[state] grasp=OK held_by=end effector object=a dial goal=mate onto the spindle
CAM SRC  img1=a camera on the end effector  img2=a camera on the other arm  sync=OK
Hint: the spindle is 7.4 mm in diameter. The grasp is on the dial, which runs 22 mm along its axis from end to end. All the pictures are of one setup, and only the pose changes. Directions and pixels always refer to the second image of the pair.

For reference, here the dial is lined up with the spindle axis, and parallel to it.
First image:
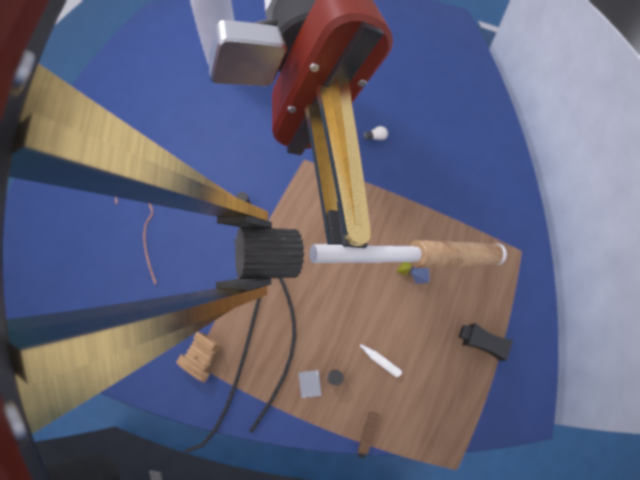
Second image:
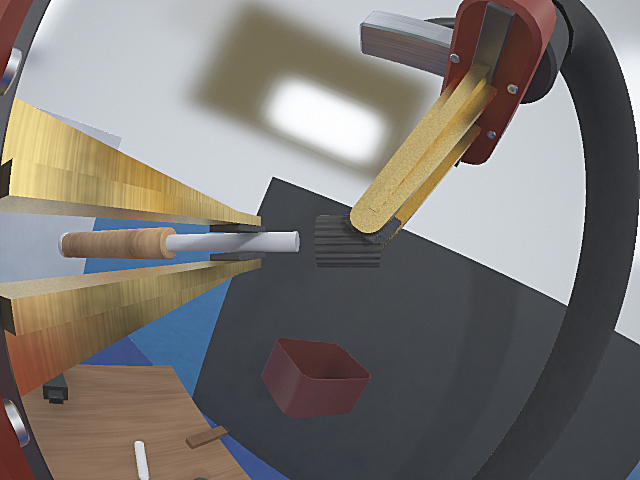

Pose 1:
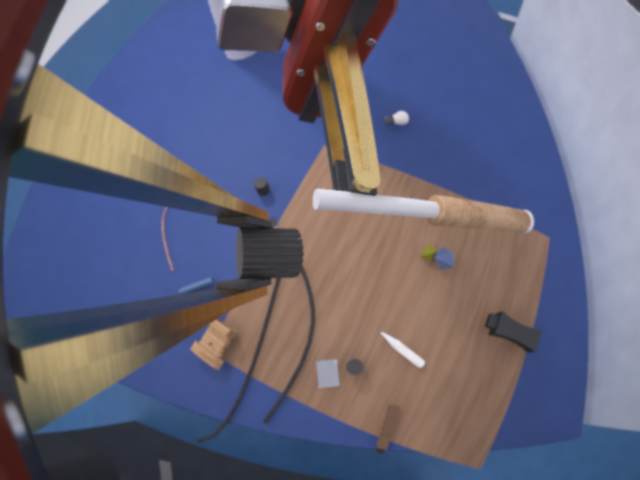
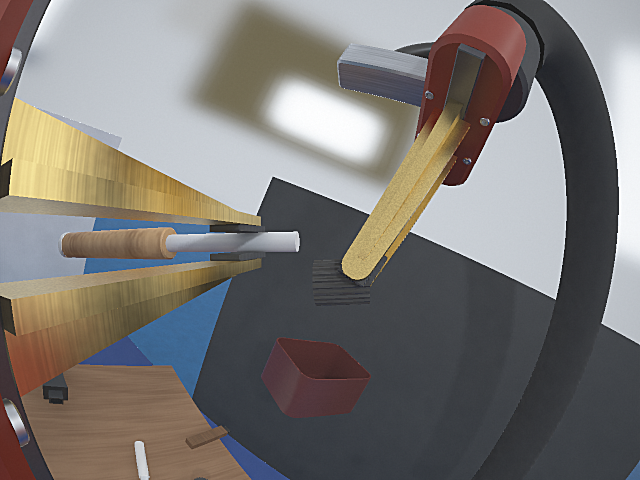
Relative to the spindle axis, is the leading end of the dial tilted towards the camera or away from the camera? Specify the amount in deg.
1° towards
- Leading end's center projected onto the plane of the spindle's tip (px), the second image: (305, 282)

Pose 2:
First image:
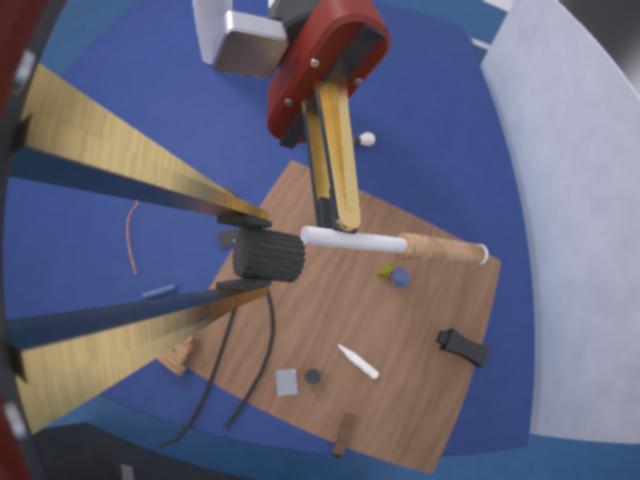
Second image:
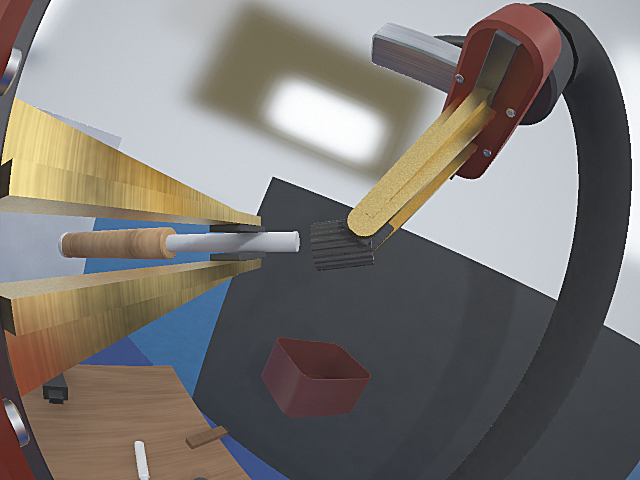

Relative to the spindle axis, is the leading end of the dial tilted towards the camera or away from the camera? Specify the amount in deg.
2° away
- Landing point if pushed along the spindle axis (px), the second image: (302, 247)

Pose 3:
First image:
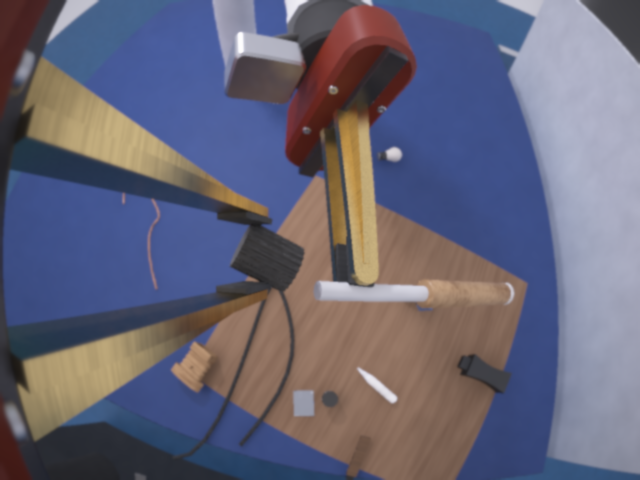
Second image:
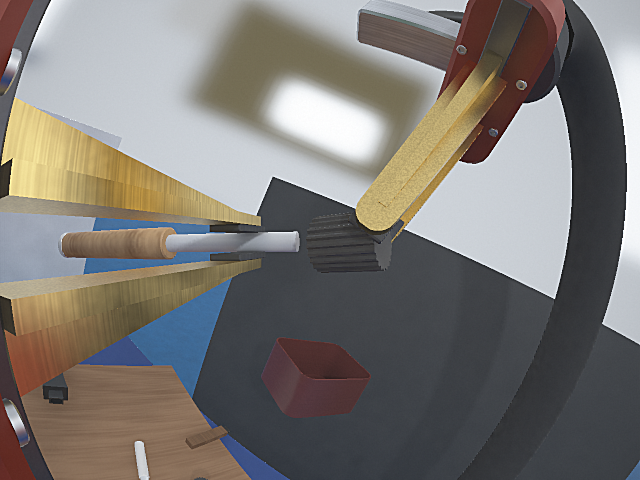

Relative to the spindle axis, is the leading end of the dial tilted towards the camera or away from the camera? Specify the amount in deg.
21° away
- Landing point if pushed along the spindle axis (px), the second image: (292, 244)

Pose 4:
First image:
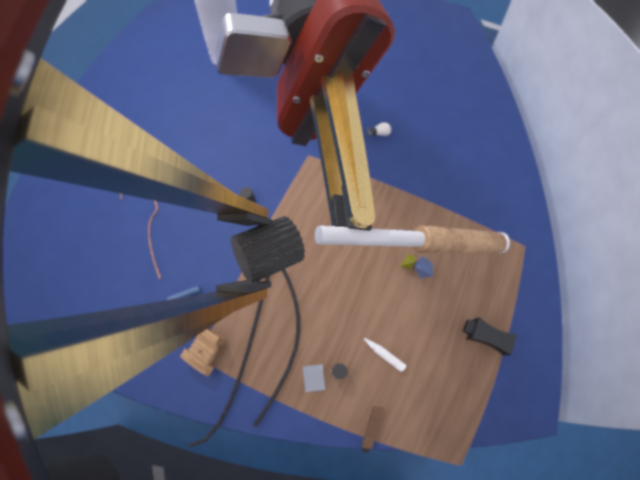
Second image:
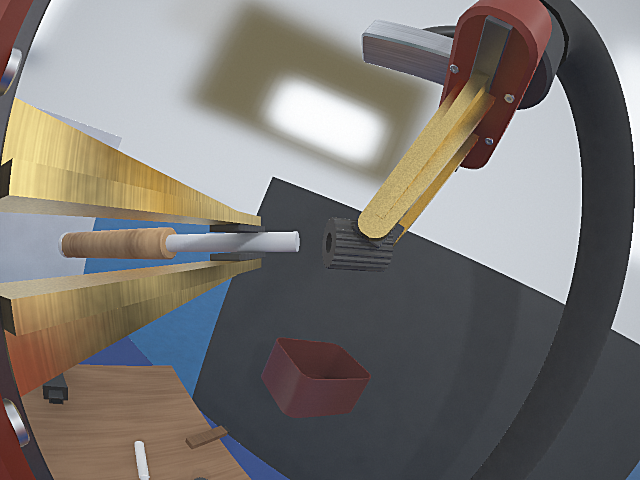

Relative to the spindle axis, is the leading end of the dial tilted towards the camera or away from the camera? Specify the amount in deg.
22° towards
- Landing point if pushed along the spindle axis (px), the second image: (298, 243)

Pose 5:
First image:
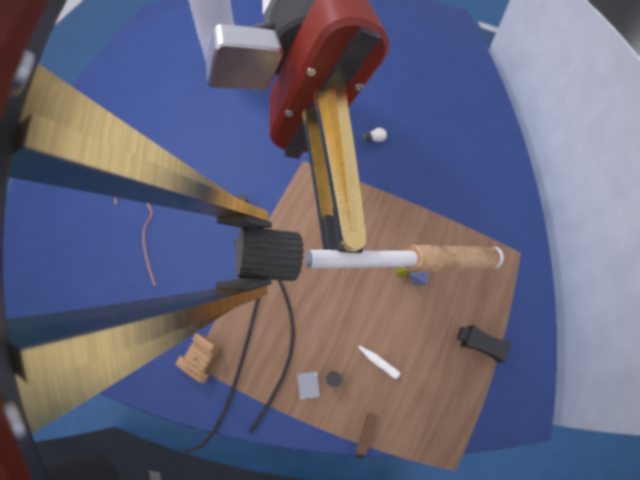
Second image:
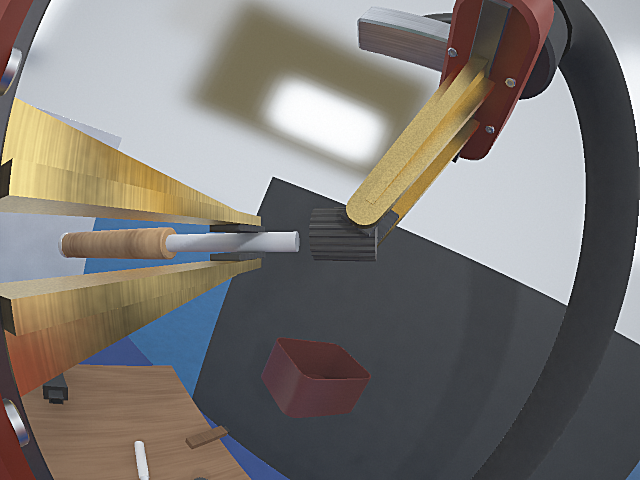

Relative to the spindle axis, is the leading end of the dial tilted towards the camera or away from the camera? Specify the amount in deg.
5° away
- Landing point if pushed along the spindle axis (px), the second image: (297, 234)
